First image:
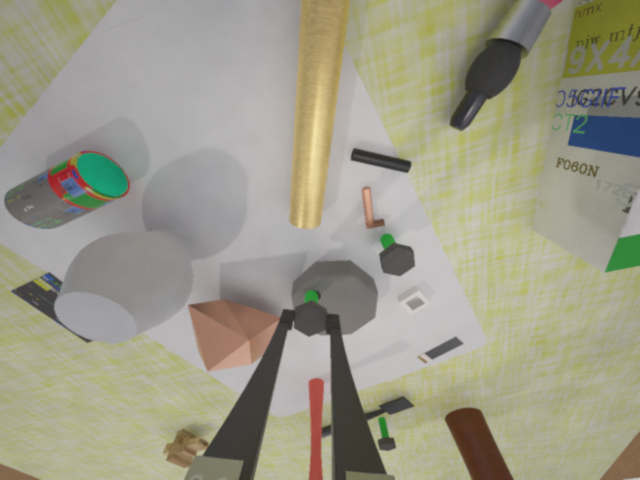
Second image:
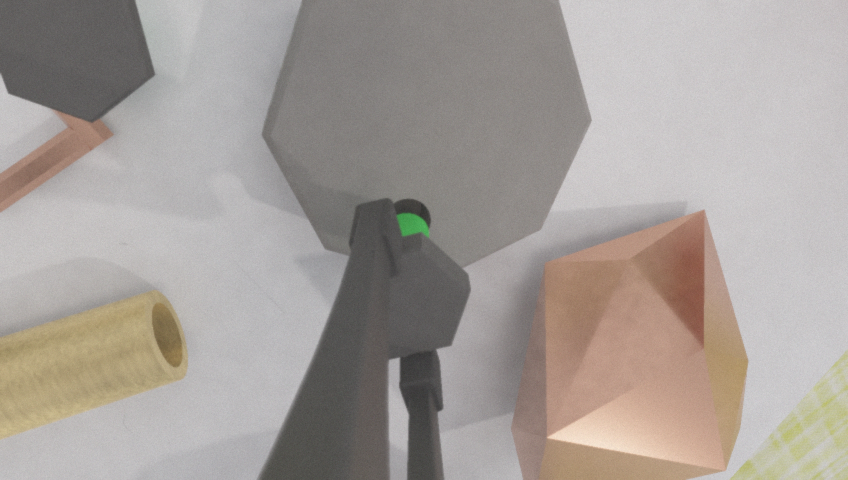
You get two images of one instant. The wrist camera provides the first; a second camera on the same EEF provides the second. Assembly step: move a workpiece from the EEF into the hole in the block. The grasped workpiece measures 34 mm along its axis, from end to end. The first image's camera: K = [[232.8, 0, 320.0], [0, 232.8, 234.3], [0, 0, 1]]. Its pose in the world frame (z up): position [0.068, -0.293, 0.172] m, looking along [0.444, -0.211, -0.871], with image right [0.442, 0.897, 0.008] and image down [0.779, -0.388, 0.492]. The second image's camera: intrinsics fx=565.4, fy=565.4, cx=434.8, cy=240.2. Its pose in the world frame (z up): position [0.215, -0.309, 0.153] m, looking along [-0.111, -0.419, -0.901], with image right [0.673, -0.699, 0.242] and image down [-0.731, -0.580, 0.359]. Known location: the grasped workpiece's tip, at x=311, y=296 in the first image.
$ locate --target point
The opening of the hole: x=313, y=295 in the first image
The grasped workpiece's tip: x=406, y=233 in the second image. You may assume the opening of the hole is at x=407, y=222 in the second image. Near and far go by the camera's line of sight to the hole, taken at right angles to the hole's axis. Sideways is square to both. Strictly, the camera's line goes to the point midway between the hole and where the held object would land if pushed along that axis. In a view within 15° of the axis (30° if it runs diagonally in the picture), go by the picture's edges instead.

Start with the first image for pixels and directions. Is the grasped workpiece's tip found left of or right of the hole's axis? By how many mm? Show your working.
Leading end at x=311, y=296, hole at x=313, y=295
Gap along the axis ≈ 1.7 mm
Pushed straight in, it lands at x=311, y=294
Its miss has a component of 2.5 px left
Scale that way ≈ 1.15 px/mm
Offset = 2.5 / 1.15 = 2.2 mm
=> Left, 2.2 mm

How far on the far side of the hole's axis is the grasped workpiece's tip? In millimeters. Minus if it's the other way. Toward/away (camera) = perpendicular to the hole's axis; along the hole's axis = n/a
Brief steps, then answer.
The first image: leading end at x=311, y=296, hole at x=313, y=295
The second image: leading end at x=406, y=233, hole at x=407, y=222
Let g be the gap along the axis, d the offset away from the first image's camera, and s the offset to the right in the first image
s ≈ -2.2 mm
In the first image it looks 0.4 mm out along the axis: 0.7 g + 0.72 d + 0.01 s = 0.4
In the second image it looks -1.5 mm across the axis (right is positive): 0.98 d + 0.17 s = -1.5
Solving: g = 1.8 mm, d = -1.1 mm
=> -1.1

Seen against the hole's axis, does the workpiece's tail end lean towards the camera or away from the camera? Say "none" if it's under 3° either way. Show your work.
If it were straight, the workpiece would be seen about 44° from end-on
It's seen about 31° from end-on
Its tail end leans 44 - 31 = 13° towards the camera, so its leading end points away from the camera
=> Towards
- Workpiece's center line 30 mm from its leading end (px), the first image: x=310, y=318
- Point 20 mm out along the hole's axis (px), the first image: x=313, y=313
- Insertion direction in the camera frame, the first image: [-0.01, -0.49, 0.87]
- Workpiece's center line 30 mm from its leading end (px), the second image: x=404, y=295
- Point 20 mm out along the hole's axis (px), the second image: x=424, y=252
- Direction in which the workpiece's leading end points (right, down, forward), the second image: [-0.03, -0.43, 0.90]
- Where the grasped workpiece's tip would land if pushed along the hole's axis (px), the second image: x=405, y=231
